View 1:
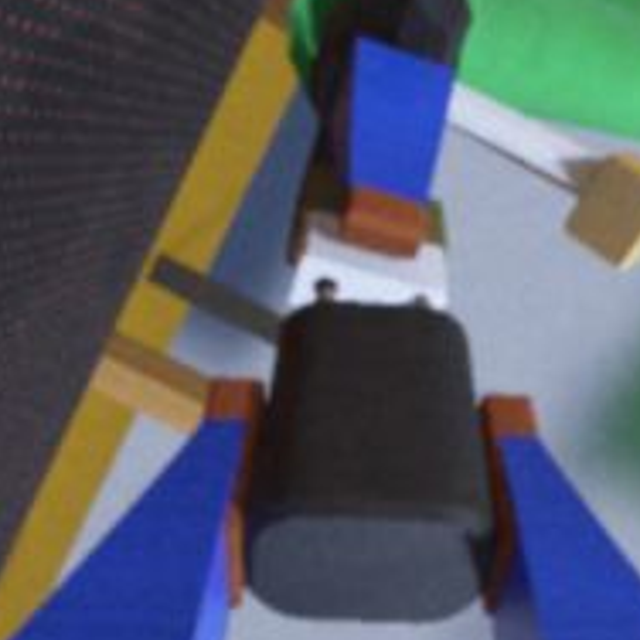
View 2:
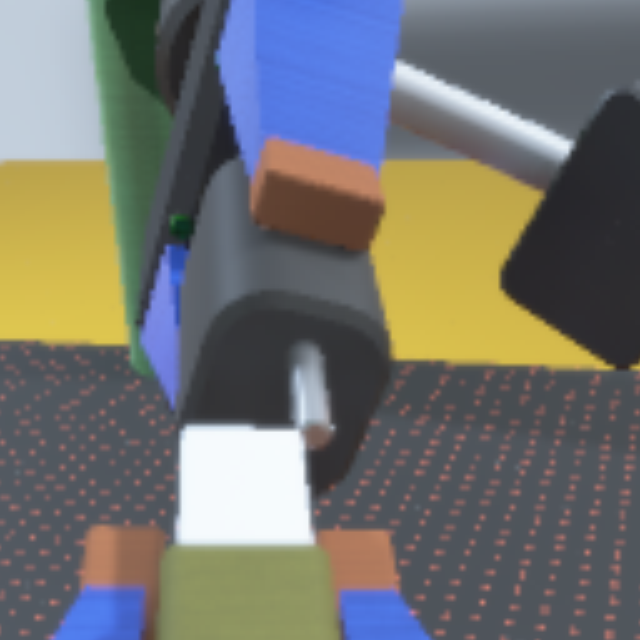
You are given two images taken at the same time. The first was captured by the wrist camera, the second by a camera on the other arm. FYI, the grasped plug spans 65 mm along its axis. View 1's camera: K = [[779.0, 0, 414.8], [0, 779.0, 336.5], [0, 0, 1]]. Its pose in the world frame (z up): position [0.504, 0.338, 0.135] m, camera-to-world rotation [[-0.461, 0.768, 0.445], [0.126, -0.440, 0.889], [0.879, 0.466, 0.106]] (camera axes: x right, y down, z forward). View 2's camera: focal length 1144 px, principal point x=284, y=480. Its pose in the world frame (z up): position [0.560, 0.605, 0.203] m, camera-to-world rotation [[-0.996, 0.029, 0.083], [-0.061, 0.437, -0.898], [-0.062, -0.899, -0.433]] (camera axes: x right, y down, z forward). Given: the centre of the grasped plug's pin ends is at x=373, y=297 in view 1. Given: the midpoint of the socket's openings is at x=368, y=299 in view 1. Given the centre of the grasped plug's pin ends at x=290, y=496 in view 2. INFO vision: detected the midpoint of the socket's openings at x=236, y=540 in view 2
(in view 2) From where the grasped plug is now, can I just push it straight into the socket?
Not yet. Twist the grasped plug 13.6° clockwise, as seen from its rear end. Shift the grasped plug 6.7 mm left and 1.5 mm toward the camera. Then slide it straight in.
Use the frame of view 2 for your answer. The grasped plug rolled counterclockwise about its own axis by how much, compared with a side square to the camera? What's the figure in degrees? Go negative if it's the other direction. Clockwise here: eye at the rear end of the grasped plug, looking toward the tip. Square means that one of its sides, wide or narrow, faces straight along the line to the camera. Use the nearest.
+21.3
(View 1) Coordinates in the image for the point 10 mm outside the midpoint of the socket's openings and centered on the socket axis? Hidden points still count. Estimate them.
x=367, y=327
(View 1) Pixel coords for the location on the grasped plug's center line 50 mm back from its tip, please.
x=369, y=487
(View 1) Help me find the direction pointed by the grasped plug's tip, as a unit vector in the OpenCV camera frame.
[-0.03, -0.61, 0.79]
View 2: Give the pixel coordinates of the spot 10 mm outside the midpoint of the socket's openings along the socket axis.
x=234, y=485
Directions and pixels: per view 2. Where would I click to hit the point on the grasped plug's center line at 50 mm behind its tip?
x=272, y=295
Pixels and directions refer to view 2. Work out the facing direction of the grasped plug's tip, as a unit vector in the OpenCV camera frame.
[0.05, 0.62, -0.78]
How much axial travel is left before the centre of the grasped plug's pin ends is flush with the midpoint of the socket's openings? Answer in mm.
9.1 mm
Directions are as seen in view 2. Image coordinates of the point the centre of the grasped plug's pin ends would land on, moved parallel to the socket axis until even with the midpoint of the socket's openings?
x=294, y=546
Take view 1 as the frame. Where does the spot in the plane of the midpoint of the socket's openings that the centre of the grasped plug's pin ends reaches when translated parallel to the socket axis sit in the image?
x=374, y=272
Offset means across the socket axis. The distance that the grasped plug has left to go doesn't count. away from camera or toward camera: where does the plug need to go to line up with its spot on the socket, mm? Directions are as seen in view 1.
away from camera, 6.8 mm
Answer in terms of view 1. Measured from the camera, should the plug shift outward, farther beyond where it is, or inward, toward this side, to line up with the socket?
Outward
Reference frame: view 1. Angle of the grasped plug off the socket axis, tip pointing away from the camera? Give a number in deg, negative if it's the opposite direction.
0.0
